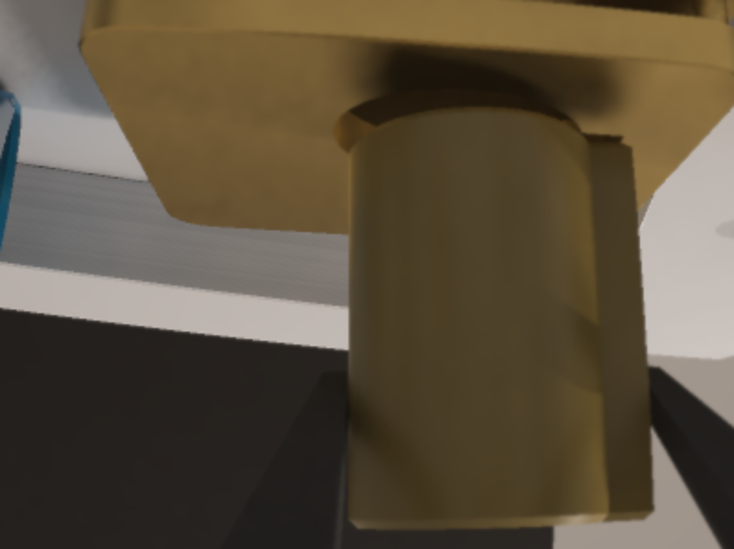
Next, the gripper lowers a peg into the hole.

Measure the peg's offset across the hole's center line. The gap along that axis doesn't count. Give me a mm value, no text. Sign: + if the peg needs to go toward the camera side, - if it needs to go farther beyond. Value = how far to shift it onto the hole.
-7.9
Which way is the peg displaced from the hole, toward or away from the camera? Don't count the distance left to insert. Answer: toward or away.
toward
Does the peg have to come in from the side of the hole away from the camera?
No
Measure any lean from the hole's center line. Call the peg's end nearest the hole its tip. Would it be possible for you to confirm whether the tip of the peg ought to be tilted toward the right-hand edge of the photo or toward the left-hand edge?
It ought to be tilted toward the right-hand edge.
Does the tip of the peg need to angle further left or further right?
Further right
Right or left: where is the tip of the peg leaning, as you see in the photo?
left
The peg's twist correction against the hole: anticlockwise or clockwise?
The twist correction is clockwise.
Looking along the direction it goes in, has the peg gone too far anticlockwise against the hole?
Yes
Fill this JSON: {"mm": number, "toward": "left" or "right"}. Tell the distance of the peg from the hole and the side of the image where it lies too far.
{"mm": 1.8, "toward": "right"}
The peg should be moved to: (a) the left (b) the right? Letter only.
a
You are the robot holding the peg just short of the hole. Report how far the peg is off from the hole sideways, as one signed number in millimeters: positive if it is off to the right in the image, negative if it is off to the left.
+1.8 mm
